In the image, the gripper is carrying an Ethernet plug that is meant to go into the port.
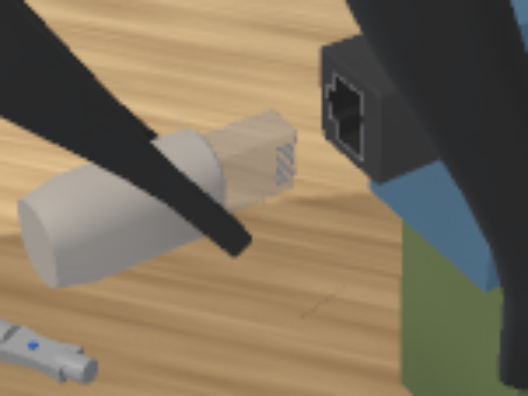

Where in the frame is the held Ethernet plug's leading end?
(284, 148)

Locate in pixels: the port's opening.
(349, 117)

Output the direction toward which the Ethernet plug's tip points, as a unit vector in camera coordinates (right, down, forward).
[0.75, -0.41, 0.52]

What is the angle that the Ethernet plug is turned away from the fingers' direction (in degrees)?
55 deg

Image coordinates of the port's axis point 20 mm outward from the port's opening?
(241, 158)

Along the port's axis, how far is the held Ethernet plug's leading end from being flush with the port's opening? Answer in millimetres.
11 mm

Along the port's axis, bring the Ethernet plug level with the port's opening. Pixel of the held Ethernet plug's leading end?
(341, 126)

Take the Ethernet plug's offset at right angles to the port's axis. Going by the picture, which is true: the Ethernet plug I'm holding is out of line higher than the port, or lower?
lower

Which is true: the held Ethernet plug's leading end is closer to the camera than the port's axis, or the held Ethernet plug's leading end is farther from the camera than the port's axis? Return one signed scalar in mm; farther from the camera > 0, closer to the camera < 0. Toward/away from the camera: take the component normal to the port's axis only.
4

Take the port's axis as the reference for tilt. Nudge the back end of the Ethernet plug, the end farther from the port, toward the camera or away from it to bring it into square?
Away from it

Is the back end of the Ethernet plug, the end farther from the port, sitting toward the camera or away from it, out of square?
Toward the camera

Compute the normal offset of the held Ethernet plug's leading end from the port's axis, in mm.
4 mm
